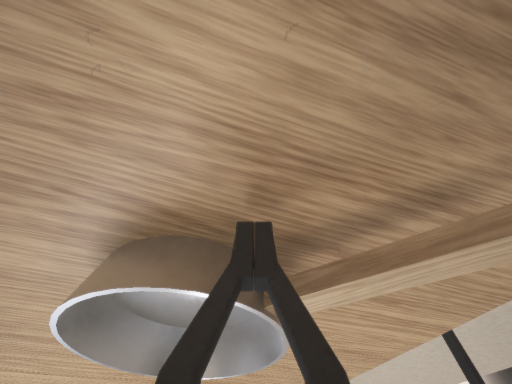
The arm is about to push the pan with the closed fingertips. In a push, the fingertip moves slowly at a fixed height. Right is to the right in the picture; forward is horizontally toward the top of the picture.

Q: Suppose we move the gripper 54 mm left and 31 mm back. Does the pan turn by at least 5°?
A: Yes.

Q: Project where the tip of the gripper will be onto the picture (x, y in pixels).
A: (167, 263)

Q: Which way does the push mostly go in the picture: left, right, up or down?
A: left
